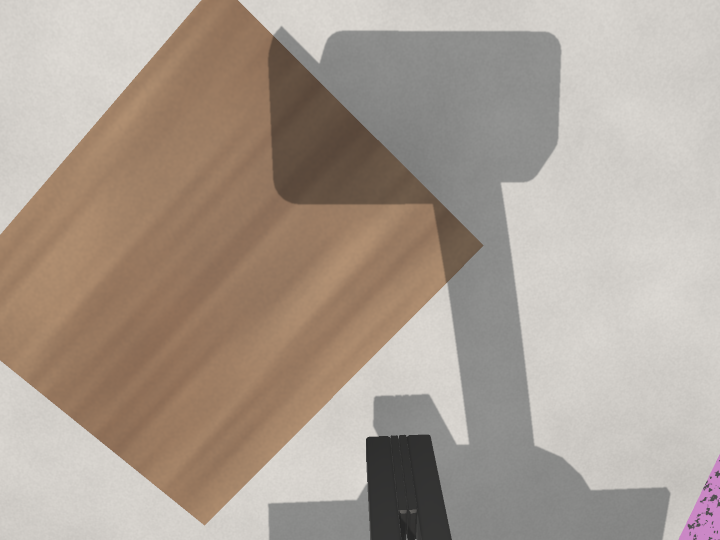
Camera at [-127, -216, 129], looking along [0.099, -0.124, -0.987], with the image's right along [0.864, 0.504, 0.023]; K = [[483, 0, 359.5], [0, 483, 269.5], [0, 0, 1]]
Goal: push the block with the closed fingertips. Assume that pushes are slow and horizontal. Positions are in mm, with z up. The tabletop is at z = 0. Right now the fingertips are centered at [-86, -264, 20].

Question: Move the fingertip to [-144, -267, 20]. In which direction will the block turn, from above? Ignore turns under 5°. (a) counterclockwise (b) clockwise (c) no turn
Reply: b
